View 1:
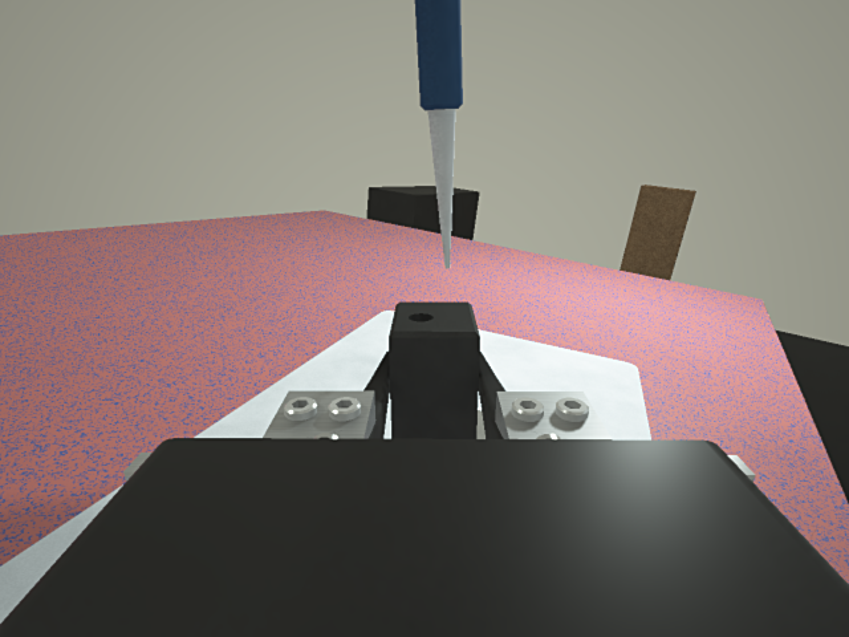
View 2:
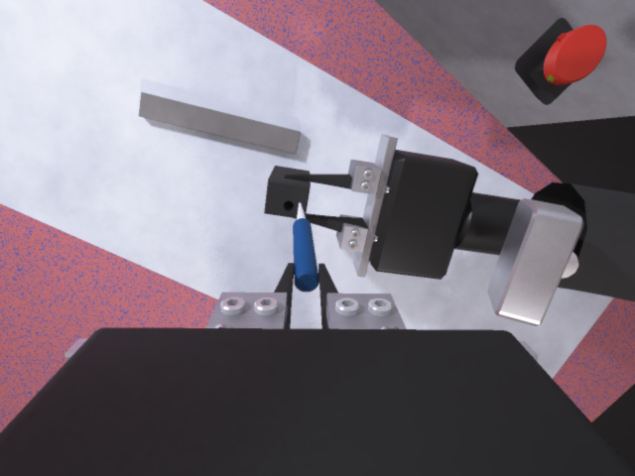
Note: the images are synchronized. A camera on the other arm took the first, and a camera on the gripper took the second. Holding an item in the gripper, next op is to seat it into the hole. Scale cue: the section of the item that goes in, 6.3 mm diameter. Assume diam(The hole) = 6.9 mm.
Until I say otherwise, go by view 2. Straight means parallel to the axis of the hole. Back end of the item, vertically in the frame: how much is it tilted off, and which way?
3°, down

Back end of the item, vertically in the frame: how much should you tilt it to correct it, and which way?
3°, up

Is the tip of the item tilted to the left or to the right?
The tip is tilted to the left.

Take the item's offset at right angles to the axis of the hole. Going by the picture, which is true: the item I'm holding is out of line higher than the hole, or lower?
higher

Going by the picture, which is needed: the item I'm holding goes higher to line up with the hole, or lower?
lower

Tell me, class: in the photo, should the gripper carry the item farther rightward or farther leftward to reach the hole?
It should carry it farther leftward.

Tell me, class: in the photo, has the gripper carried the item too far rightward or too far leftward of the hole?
It has carried it too far rightward.
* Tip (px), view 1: (447, 267)
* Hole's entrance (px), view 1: (420, 317)
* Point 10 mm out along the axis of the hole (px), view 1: (420, 282)
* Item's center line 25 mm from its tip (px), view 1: (443, 163)
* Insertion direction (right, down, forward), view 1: [0.00, 0.94, 0.33]
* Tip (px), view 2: (299, 203)
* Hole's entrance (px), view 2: (288, 206)
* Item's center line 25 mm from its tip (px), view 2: (301, 218)
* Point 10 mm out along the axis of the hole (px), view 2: (287, 210)
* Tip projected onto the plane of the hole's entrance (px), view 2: (300, 197)
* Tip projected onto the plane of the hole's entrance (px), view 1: (446, 325)

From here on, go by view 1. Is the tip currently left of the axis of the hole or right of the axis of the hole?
Right

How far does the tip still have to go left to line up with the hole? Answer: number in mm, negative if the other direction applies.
6.9
